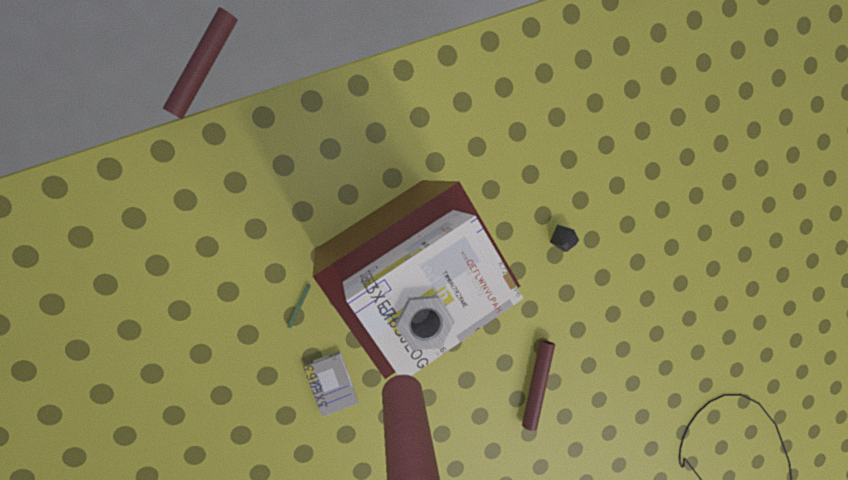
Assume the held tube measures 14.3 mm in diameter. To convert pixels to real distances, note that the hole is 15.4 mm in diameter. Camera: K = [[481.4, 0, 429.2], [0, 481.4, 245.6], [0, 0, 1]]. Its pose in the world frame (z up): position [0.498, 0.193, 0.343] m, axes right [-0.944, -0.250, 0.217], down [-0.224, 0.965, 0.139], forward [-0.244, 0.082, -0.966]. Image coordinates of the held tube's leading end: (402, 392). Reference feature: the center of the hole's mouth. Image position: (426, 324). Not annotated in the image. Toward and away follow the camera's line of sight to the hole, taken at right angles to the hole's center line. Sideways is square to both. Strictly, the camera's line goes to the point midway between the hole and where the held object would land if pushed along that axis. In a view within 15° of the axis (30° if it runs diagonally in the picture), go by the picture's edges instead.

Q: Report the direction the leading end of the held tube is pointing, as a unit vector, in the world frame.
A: [-0.04, -0.17, -0.98]
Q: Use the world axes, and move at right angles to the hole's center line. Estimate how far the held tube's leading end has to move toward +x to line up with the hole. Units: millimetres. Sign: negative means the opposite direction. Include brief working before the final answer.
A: Move to the right ≈ 22.0 mm, along [-0.75, -0.66, 0.00]
Move away from the viewer ≈ 10.4 mm, along [-0.66, 0.75, 0.00]
x: 22.0 × -0.75 + 10.4 × -0.66 = -23.4 mm
Answer: -23.4
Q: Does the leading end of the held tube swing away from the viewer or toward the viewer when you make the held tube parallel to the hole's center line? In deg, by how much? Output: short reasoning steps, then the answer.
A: Leading end at (402, 392)
30 mm back along its center line: (409, 451)
If it were straight, that would be at (418, 436)
The difference has a component of 9.2 px away from the viewer
At about 3.09 px/mm, that's 9.2 / 3.09 = 3.0 mm
Its back end leans asin(3.0 / 30) = 6° that way, so its leading end points toward the viewer
Answer: Away, 6 degrees
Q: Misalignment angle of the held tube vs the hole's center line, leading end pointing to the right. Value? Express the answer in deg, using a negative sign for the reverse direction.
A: 8
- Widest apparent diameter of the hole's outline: 30 px
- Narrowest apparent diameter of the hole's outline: 28 px
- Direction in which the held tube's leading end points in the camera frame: [-0.13, -0.29, 0.95]
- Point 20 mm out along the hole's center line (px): (435, 337)
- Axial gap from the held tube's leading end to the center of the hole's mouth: 73.2 mm
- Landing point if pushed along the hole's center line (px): (378, 328)
